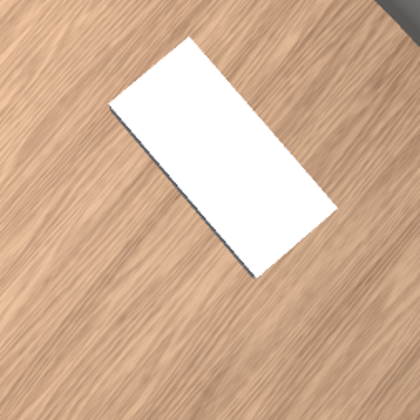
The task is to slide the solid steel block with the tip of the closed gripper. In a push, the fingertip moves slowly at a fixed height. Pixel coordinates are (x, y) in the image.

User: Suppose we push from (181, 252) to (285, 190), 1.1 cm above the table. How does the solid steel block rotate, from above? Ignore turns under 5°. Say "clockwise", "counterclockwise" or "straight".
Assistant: counterclockwise
